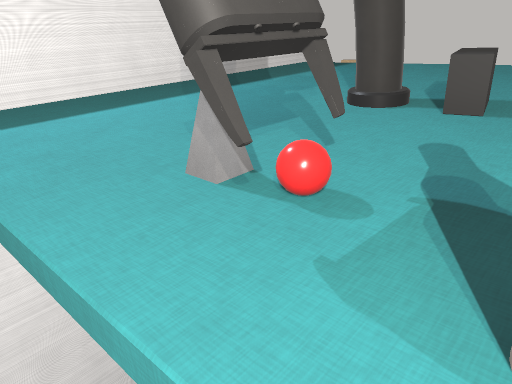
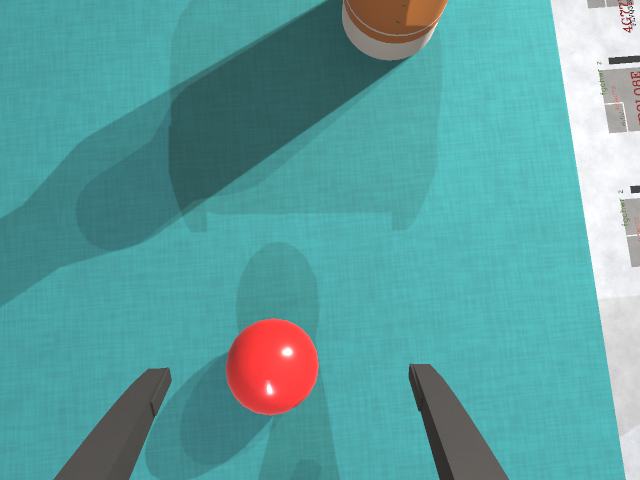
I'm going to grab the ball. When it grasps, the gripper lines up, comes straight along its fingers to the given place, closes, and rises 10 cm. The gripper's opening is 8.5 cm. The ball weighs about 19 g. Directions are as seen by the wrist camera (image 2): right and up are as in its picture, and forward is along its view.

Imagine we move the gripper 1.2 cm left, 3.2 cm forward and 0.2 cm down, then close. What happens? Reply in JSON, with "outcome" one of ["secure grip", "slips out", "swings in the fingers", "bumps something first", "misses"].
{"outcome": "secure grip"}
